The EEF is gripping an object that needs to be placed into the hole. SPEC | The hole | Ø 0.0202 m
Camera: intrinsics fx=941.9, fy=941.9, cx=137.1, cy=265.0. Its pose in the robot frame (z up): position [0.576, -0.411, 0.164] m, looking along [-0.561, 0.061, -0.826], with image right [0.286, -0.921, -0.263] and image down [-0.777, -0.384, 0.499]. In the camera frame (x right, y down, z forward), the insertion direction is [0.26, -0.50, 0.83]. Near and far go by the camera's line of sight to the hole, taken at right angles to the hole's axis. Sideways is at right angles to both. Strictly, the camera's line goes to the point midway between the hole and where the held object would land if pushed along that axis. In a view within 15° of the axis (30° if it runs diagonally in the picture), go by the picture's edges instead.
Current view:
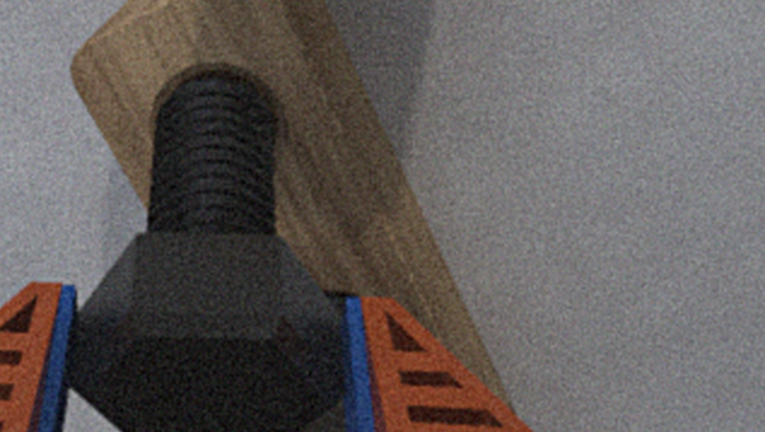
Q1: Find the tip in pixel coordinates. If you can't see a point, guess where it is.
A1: [214, 123]

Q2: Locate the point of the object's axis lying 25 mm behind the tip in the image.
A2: [210, 229]

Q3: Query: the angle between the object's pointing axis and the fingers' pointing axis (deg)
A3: 0

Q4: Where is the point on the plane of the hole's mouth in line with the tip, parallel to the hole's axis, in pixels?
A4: [217, 116]

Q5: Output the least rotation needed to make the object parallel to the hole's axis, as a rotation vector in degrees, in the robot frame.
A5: [-15, 13, 0]

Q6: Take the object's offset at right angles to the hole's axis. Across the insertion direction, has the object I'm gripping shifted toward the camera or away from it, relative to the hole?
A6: It has shifted toward the camera.

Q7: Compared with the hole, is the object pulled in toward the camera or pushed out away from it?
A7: Pulled in

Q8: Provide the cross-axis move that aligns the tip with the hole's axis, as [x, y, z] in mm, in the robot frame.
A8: [-2.5, -0.8, 0.0]

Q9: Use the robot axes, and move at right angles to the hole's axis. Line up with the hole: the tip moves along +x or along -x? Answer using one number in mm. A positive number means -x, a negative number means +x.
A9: 2.5

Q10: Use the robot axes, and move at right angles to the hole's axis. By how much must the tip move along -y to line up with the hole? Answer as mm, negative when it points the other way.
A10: 0.8

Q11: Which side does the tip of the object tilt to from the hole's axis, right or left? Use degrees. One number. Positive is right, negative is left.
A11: -16

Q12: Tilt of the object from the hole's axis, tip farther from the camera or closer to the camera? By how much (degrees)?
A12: 12° closer

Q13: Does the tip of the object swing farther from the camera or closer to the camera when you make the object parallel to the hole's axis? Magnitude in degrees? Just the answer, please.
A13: 12° farther

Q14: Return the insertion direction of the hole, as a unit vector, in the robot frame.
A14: [0.00, 0.00, -1.00]
